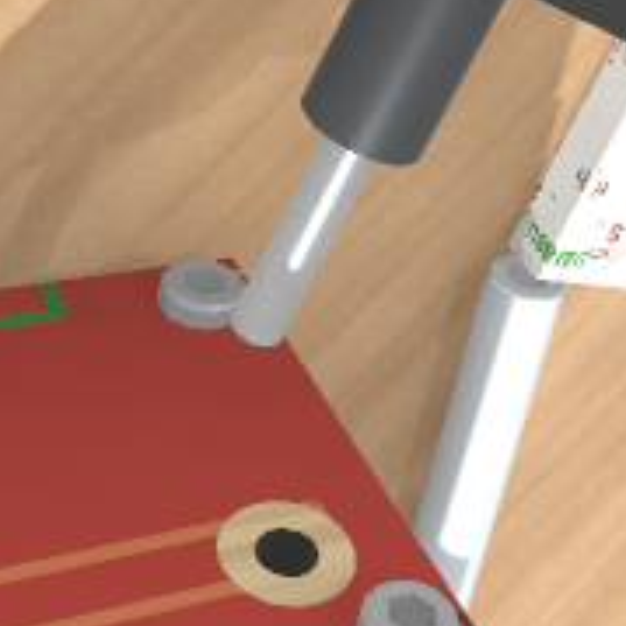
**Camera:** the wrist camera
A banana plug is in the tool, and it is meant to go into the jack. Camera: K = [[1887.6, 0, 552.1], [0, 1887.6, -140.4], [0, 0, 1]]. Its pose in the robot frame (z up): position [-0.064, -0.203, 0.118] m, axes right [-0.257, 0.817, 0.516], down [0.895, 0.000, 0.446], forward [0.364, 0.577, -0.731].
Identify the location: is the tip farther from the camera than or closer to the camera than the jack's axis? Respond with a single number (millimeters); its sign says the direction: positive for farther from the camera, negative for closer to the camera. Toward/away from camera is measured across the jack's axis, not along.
9.6

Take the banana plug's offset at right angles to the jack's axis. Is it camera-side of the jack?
No.

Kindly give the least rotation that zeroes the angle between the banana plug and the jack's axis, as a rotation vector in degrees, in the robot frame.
[0, -2, 14]

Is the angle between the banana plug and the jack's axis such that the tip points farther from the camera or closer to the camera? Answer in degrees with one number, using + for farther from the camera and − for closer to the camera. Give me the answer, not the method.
-6

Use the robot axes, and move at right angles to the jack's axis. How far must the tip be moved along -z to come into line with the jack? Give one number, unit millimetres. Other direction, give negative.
-11.4

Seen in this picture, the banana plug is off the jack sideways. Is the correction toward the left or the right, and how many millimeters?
Toward the right, 6.1 mm

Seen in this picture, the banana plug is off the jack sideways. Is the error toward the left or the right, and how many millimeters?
Toward the left, 6.1 mm

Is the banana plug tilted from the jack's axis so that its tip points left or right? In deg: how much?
12° left

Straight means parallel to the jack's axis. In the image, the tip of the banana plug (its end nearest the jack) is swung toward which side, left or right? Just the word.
left

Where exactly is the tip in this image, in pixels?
(252,334)

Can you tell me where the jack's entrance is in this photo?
(286,552)

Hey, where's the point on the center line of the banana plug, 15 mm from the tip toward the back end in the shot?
(343,161)

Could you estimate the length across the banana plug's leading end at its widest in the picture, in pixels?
39

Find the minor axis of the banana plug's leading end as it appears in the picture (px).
21

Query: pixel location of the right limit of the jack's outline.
(318,560)

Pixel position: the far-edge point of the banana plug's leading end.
(254,324)

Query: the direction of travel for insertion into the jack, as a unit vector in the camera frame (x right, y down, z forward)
[-0.26, 0.89, 0.36]

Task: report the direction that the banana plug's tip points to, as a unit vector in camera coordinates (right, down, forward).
[-0.46, 0.86, 0.24]

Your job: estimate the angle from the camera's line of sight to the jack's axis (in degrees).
47

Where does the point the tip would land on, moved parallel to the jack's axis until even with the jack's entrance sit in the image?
(226,440)
